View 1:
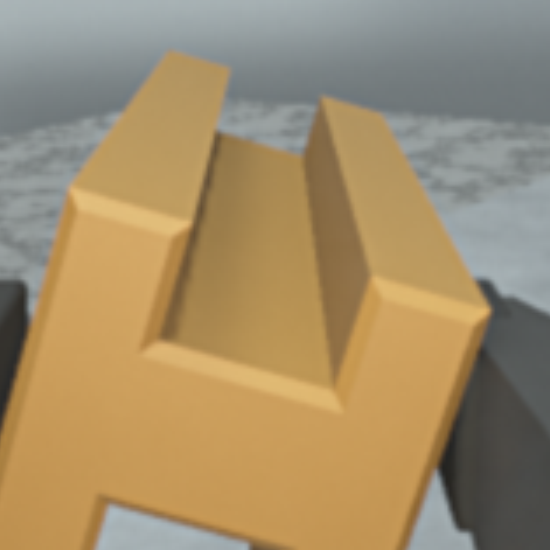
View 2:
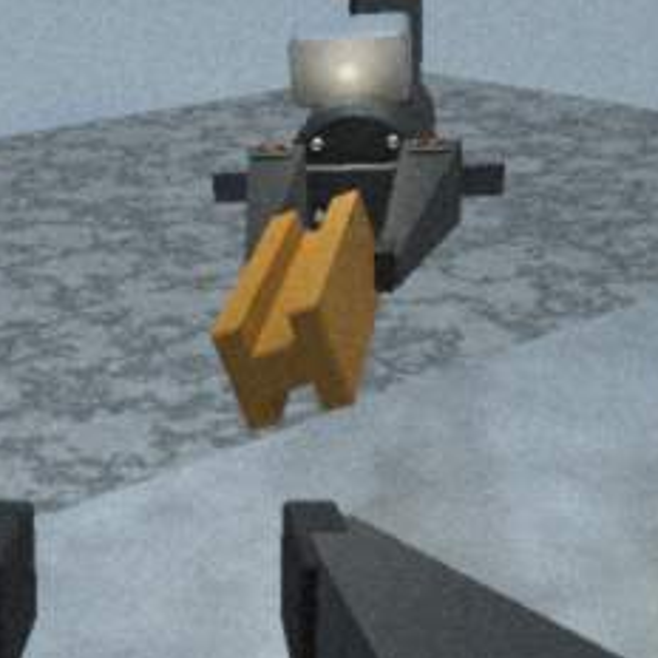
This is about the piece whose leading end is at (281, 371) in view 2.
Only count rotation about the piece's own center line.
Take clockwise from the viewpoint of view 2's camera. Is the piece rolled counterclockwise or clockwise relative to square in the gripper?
counterclockwise
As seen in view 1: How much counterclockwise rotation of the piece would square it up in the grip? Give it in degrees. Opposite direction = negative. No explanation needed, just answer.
16.8
